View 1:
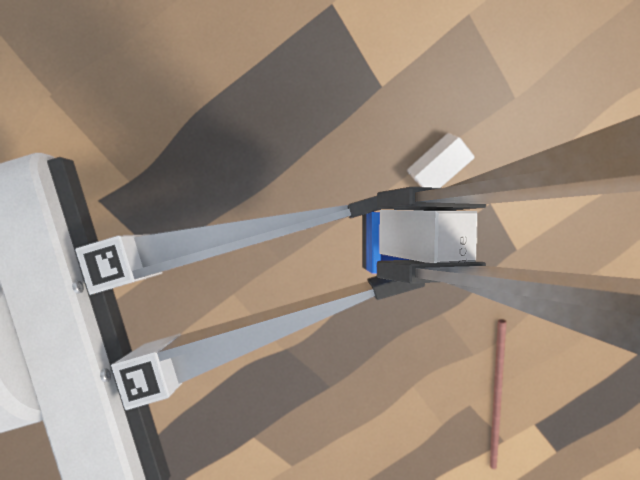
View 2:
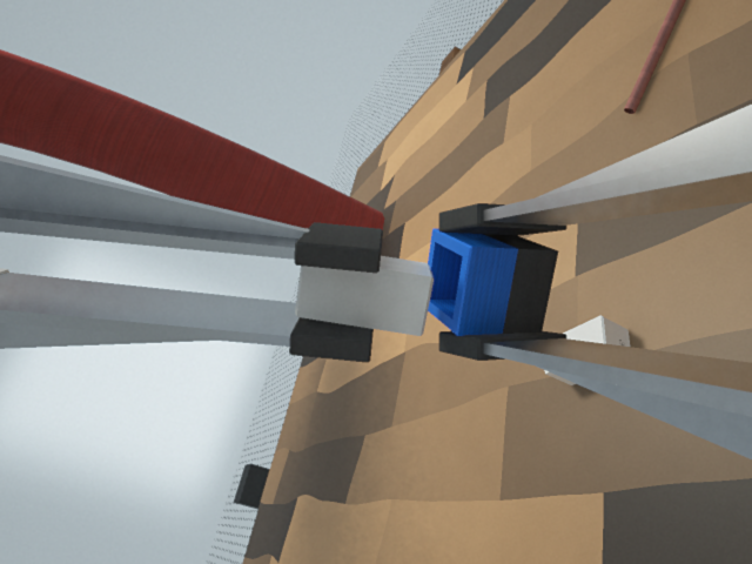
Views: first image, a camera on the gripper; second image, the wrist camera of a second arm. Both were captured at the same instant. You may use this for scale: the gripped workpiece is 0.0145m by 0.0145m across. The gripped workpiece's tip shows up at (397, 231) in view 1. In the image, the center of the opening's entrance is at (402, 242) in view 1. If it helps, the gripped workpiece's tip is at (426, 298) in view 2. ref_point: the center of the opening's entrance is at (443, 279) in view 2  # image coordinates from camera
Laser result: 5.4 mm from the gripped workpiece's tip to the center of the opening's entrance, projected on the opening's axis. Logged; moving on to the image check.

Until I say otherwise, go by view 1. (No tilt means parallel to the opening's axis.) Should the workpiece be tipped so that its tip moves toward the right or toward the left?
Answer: Its tip should move toward the right.
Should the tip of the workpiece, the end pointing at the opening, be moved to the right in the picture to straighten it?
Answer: Yes
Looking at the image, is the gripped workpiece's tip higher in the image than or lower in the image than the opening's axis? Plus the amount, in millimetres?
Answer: higher, 4.1 mm
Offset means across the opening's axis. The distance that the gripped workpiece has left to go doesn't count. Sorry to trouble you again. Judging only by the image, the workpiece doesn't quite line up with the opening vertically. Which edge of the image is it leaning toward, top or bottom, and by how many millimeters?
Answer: Top, 4.1 mm
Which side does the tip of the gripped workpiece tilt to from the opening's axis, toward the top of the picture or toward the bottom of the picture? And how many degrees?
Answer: up, 2.3°
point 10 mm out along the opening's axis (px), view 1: (410, 243)
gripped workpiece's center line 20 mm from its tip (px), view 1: (434, 234)
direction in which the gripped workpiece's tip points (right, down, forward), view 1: [-0.39, -0.07, 0.92]
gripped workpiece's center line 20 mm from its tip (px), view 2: (345, 285)
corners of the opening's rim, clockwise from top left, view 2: (435, 241), (462, 256), (452, 319), (426, 299)
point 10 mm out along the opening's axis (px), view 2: (406, 278)
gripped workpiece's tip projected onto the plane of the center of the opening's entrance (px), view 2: (446, 298)
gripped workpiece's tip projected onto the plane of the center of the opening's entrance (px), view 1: (393, 231)
